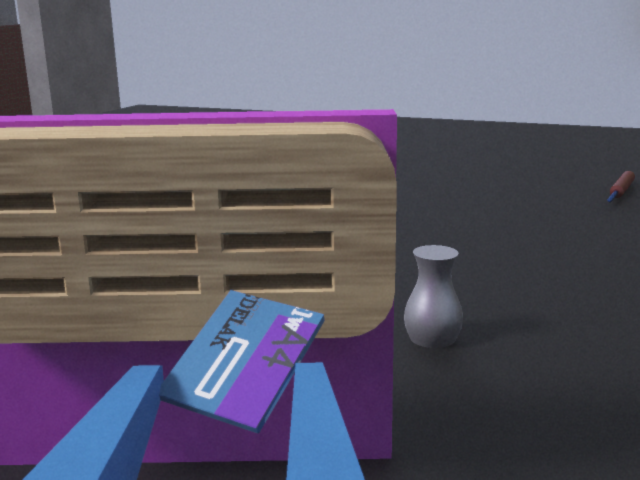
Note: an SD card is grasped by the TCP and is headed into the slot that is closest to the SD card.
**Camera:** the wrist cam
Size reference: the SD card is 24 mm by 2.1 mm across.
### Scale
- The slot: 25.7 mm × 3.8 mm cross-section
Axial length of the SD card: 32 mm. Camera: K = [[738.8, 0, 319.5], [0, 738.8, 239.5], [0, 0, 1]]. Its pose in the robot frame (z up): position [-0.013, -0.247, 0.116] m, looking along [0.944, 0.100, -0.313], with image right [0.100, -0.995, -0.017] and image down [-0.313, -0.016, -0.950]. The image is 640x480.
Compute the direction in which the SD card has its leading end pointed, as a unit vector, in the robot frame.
[0.86, -0.33, 0.38]
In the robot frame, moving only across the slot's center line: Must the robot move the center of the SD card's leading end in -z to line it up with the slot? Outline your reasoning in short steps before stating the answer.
Move right ≈ -0.2 mm, along [0.10, -0.98, -0.15]
Move away from the camera ≈ -1.3 mm, along [-0.02, 0.15, -0.99]
z: -0.2 × -0.15 + -1.3 × -0.99 = 1.3 mm
=> No
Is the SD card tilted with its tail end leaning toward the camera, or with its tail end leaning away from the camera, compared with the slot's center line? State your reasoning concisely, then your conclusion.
Leading end at (277, 304)
30 mm back along its center line: (210, 405)
If it were straight, that would be at (269, 366)
The difference has a component of 59.2 px away from the camera
At about 4.51 px/mm, that's 59.2 / 4.51 = 13.1 mm
Its tail end leans asin(13.1 / 30) = 26° that way, so its leading end points toward the camera
=> Away
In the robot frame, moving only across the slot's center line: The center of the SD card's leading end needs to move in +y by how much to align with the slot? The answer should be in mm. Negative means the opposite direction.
0.0
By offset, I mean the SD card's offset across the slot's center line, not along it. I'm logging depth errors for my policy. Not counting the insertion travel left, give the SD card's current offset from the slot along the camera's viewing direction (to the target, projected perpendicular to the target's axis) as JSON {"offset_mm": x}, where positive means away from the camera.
{"offset_mm": 1.3}
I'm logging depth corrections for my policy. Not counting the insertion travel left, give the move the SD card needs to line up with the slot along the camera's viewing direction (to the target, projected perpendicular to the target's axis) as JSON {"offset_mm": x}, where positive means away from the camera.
{"offset_mm": -1.3}
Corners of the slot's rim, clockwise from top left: (225, 276), (332, 274), (332, 289), (226, 291)
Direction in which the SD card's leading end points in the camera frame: [0.41, -0.62, 0.67]
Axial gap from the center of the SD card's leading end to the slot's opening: 10.1 mm
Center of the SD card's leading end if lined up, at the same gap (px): (276, 299)
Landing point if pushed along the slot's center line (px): (279, 288)
